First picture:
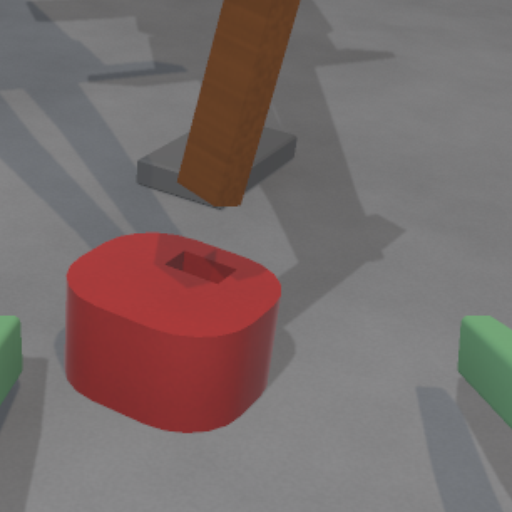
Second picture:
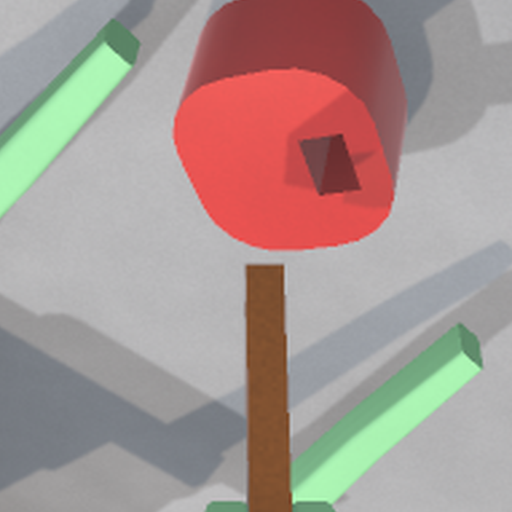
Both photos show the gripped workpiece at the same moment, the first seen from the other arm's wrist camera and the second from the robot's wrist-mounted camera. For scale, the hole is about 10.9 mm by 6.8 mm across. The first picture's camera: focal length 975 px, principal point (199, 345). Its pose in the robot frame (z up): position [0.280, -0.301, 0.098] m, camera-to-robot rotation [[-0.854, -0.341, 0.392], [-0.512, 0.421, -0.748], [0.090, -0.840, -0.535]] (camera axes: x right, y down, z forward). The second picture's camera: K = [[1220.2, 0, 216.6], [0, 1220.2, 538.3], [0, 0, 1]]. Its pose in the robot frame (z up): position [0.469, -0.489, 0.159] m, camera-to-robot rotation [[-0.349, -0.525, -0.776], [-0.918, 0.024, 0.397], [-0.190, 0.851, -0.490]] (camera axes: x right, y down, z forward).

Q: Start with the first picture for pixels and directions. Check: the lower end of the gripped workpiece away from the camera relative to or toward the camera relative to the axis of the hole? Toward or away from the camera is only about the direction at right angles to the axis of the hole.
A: Toward
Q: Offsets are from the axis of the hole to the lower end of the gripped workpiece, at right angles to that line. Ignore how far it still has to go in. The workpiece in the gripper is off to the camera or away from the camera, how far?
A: To the camera, 10 mm.
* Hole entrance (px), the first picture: (200, 266)
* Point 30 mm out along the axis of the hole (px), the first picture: (218, 98)
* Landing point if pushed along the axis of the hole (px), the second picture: (283, 197)
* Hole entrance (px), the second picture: (330, 165)
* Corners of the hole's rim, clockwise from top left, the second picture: (297, 140), (342, 133), (361, 189), (318, 195)
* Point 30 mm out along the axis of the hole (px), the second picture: (298, 318)
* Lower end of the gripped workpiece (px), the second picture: (263, 285)
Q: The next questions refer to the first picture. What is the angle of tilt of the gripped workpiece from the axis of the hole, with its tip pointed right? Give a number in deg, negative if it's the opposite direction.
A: -9.1
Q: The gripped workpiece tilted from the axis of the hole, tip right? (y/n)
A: No
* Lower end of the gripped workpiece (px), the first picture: (208, 193)
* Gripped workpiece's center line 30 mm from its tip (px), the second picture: (267, 456)
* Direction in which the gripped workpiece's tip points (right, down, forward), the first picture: [-0.25, 0.87, 0.43]
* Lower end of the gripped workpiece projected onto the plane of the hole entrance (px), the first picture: (197, 295)
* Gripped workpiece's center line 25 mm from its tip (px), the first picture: (252, 32)
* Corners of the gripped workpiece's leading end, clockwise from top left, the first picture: (176, 182), (202, 182), (240, 205), (214, 206)
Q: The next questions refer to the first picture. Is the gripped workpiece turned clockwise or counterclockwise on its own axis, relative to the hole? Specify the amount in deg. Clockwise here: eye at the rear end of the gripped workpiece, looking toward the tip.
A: Clockwise, 20.9°
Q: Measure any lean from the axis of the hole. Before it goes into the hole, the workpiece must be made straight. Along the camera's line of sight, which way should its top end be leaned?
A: Toward the camera
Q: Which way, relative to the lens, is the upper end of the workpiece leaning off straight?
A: Away from the lens
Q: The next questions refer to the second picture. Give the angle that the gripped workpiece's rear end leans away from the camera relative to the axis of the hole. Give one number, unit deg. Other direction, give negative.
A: 0.3
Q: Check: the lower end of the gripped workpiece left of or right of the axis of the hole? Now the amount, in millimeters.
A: Left, 6 mm
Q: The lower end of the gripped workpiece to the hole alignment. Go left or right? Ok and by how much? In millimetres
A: Right, 6 mm
